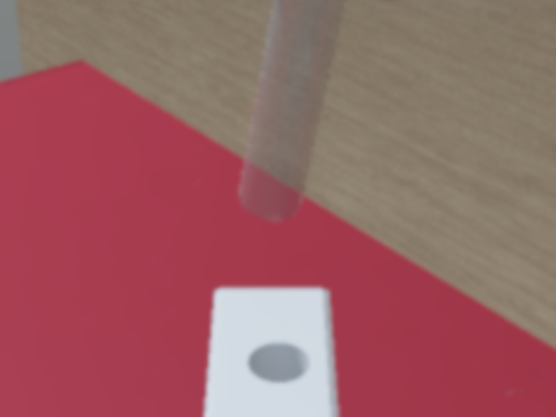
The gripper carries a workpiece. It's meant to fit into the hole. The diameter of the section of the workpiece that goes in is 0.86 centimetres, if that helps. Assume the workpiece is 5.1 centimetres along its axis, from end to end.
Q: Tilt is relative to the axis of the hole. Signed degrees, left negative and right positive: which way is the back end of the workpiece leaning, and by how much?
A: +10°

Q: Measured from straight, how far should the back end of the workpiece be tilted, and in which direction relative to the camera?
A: 3°, away from the camera

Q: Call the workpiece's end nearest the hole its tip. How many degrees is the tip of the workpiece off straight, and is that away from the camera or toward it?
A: 3°, away from the camera

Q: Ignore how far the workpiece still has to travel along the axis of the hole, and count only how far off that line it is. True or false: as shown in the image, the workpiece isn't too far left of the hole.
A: False
